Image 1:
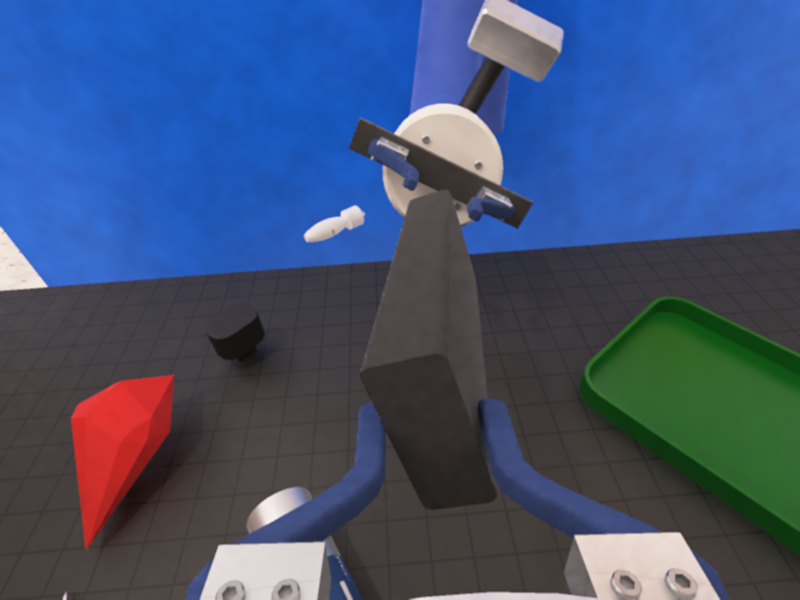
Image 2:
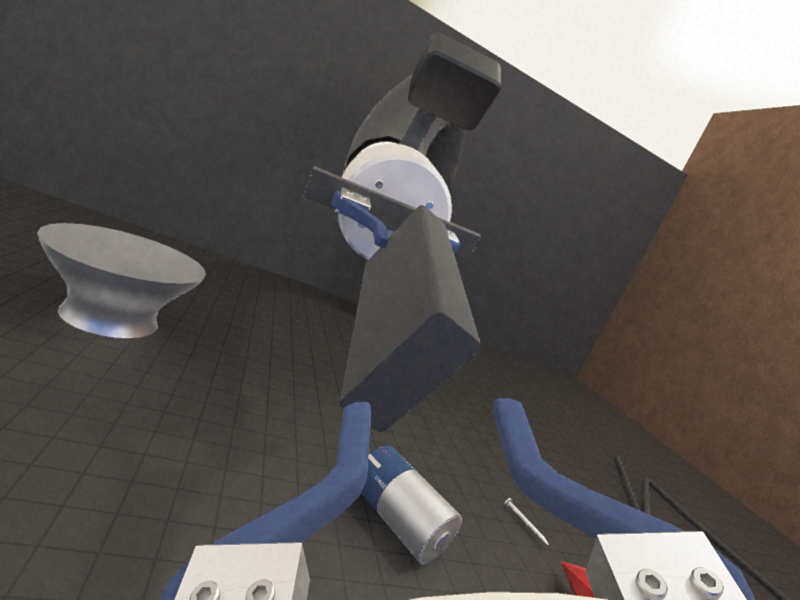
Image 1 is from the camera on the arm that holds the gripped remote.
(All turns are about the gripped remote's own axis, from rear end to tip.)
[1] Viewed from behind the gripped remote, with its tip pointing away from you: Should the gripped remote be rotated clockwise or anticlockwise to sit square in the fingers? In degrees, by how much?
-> clockwise, 18.1°
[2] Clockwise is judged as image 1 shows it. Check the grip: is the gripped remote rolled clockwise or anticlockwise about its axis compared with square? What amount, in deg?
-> anticlockwise, 18.1°
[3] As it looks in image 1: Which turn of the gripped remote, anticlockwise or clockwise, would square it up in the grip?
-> clockwise
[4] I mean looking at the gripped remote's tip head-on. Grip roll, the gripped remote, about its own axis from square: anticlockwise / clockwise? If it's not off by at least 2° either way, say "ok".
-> clockwise
